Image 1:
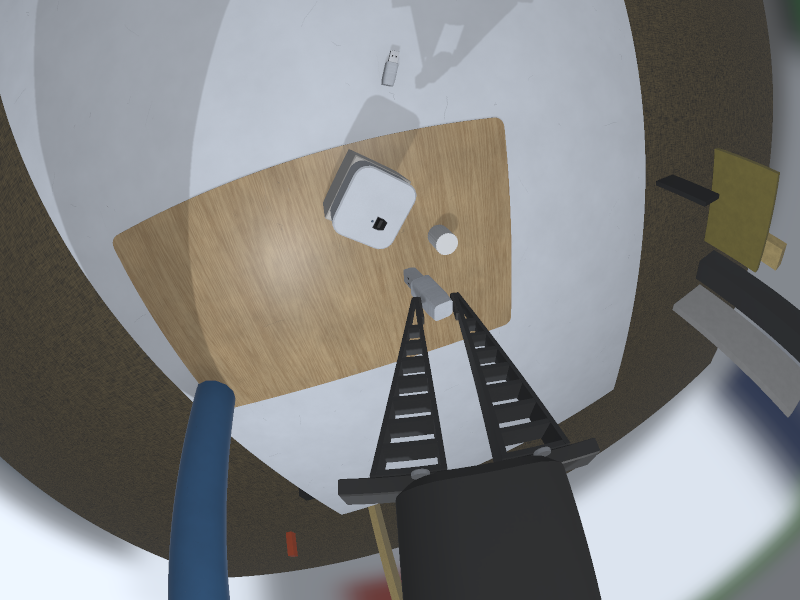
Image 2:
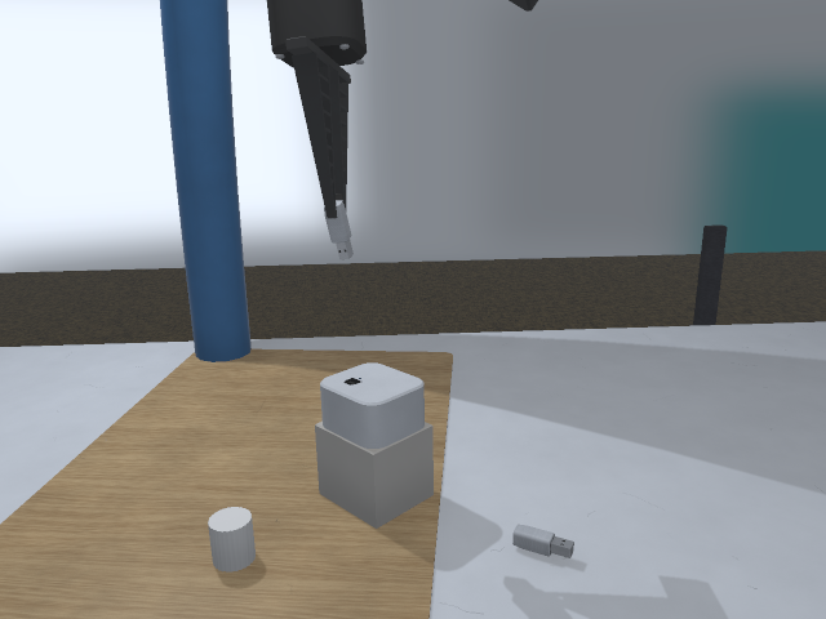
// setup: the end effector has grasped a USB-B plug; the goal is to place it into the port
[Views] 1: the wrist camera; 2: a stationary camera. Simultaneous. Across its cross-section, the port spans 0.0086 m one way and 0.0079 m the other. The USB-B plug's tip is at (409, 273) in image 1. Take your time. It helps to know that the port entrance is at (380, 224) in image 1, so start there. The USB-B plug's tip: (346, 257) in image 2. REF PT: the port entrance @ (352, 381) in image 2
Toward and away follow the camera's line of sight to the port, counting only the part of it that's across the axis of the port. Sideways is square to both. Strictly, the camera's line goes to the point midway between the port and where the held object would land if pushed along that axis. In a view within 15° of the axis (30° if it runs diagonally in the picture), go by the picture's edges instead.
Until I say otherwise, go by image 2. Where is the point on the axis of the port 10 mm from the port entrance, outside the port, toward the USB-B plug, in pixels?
(351, 367)

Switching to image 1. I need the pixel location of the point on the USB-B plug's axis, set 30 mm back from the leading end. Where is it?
(438, 304)

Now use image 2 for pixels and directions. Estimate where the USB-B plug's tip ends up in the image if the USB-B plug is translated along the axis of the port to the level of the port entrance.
(352, 381)

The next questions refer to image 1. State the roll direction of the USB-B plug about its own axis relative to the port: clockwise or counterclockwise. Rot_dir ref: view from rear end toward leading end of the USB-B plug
counterclockwise

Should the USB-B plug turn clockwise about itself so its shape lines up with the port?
yes

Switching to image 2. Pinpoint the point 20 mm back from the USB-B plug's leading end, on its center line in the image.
(338, 227)

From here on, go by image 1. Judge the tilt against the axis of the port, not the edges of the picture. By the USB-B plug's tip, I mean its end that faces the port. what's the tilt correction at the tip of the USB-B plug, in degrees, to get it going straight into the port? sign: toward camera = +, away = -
-11°

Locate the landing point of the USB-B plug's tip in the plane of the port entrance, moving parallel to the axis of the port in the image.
(379, 224)

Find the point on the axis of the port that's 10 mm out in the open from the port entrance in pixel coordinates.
(382, 228)

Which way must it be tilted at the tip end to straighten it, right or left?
right

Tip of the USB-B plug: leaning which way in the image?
Left

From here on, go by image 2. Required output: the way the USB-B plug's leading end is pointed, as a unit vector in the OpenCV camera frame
[0.18, 0.87, 0.45]
